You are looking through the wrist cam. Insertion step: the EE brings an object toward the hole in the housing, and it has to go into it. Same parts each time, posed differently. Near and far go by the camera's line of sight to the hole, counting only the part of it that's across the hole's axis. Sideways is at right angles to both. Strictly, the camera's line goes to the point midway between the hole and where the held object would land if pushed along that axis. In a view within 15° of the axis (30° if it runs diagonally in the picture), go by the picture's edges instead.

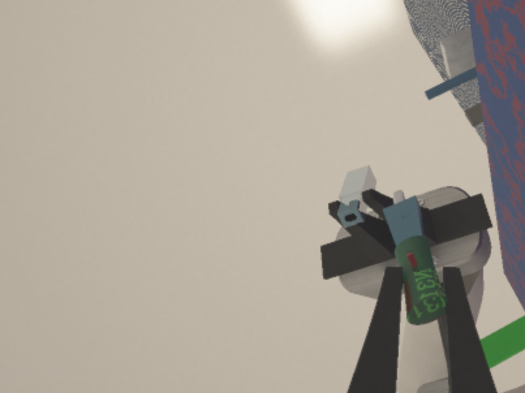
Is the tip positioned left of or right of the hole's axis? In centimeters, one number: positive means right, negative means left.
+2.0

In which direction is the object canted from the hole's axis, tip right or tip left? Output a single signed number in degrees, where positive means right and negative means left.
-9

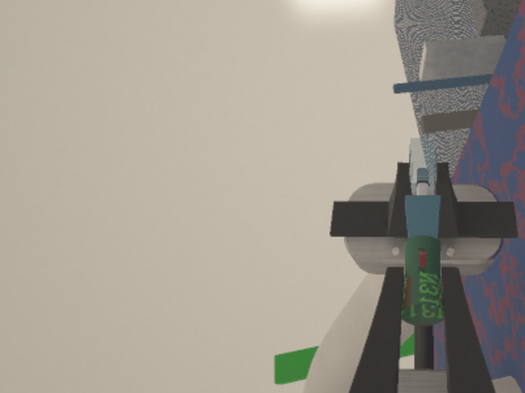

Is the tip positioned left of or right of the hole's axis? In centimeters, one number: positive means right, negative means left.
0.0

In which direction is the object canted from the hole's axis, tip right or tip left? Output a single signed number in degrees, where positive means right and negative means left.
0

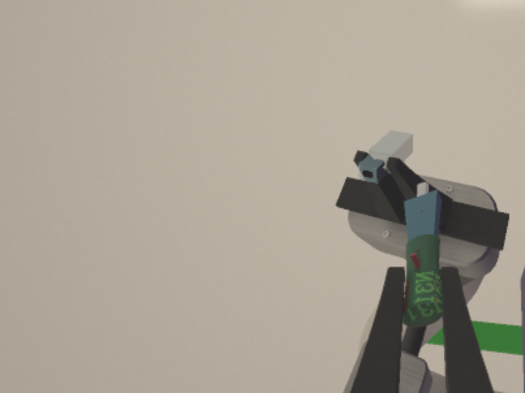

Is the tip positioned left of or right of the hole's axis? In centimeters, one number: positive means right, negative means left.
+2.3

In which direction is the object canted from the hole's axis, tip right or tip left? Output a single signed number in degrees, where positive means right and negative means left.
-16

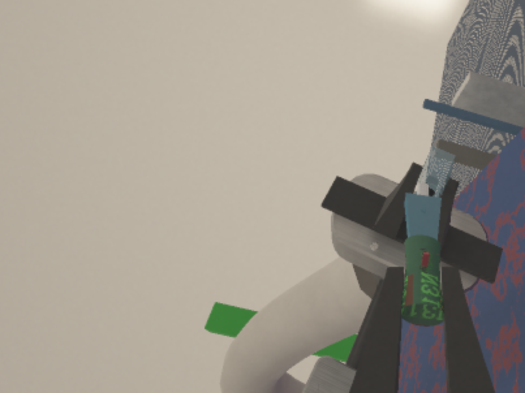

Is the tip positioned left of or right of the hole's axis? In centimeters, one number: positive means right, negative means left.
-0.3

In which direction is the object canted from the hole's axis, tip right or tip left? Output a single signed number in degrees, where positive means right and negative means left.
-11

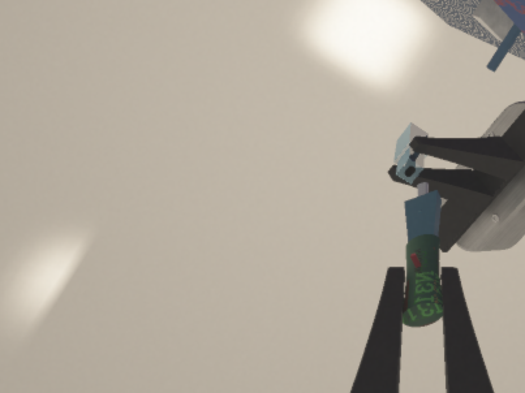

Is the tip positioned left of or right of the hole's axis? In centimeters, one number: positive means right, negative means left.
+0.6

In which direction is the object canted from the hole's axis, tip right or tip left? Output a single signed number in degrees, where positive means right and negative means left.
0

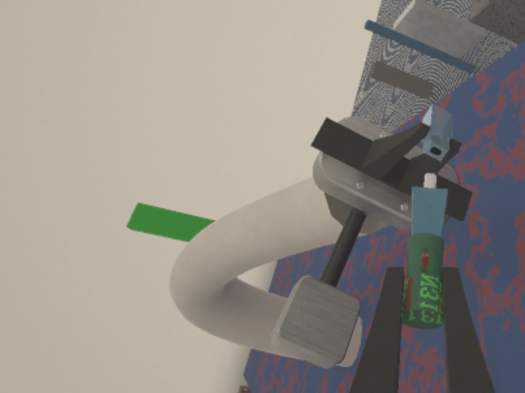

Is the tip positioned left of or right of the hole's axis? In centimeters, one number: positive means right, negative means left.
-0.2

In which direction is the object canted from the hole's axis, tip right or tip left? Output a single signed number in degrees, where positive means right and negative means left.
0

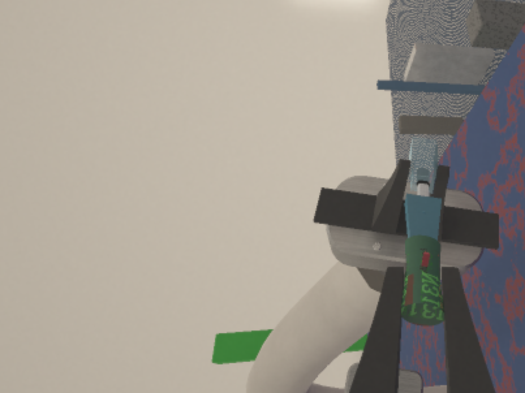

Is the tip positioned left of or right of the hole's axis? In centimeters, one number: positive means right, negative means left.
0.0

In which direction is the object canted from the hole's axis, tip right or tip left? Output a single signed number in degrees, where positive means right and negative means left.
0

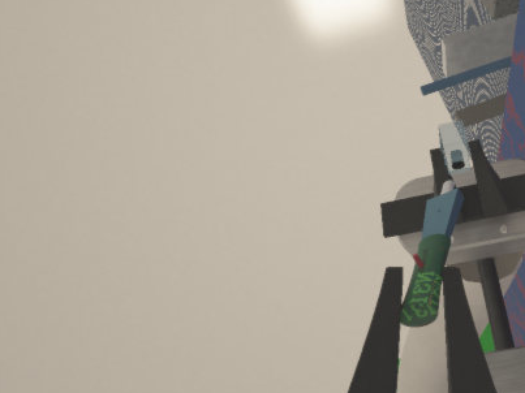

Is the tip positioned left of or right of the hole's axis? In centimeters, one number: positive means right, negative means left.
-0.5

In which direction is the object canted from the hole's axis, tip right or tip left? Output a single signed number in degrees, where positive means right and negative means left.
+11
